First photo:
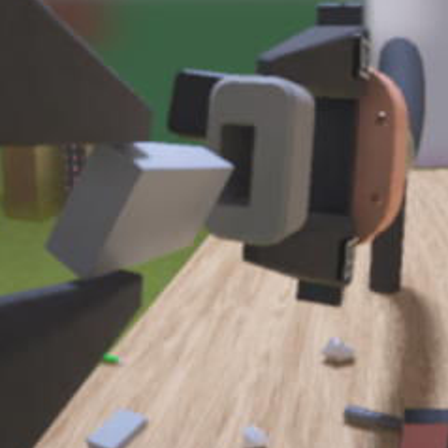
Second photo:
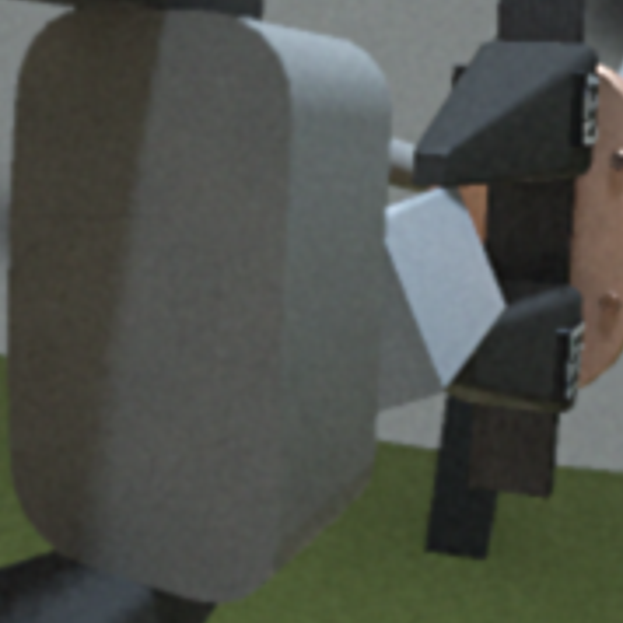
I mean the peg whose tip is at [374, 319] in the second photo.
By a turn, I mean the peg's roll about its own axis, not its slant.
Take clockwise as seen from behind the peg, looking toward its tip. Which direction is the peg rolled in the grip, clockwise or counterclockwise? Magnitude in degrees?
Clockwise, 25°

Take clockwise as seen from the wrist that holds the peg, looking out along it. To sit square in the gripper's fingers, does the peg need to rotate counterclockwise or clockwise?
Counterclockwise

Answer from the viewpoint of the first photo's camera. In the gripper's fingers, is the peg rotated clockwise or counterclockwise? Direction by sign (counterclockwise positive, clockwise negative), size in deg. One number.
-25

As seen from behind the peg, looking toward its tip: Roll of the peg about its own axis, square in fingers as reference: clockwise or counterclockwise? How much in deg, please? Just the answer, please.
Clockwise, 25°
